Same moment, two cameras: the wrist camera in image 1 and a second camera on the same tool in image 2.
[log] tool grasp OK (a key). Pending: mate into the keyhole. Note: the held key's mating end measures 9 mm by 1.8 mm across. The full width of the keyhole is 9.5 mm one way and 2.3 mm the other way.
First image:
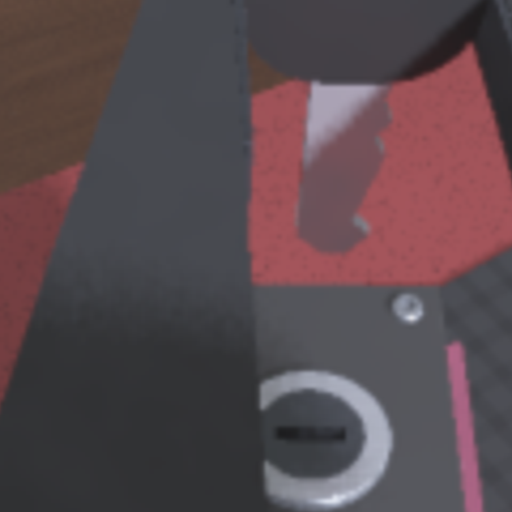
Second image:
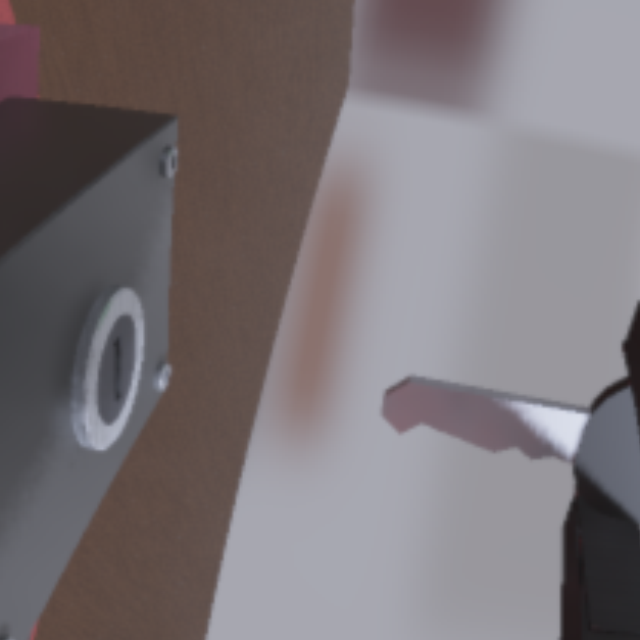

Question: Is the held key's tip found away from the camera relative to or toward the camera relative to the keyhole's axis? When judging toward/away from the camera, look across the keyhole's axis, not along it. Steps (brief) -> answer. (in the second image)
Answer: The second image: leading end at [382, 402], keyhole at [117, 369]
The first image: leading end at [332, 247], keyhole at [310, 433]
Let g be the gap along the axis, d the offset away from the second image's camera, and s the offset downward in the second image
s ≈ -1.9 mm
In the second image it looks 34.5 mm out along the axis: 0.95 g + 0.32 d = 34.5
In the first image it looks 21.7 mm out along the axis: 0.54 g + 0.77 d - 0.35 s = 21.7
Solving: g = 35.5 mm, d = 2.4 mm
=> Away
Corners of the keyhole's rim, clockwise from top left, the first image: [275, 426], [345, 427], [346, 441], [275, 440]
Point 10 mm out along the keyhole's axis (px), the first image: [317, 393]
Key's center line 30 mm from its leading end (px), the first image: [358, 50]
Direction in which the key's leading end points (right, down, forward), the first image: [0.00, 0.81, 0.59]
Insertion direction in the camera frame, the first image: [0.00, 0.81, 0.59]
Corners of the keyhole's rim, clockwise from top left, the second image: [120, 334], [121, 395], [115, 404], [113, 342]
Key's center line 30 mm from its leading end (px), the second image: [604, 442]
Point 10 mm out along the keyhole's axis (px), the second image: [188, 382]
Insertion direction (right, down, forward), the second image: [-0.98, -0.17, -0.10]
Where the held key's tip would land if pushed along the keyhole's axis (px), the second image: [125, 356]
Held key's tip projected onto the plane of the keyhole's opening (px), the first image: [308, 415]

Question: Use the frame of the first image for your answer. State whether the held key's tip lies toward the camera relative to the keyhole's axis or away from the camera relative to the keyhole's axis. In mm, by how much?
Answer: Away, 3.0 mm

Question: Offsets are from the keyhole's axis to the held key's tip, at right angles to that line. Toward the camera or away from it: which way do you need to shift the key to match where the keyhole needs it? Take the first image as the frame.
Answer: Toward
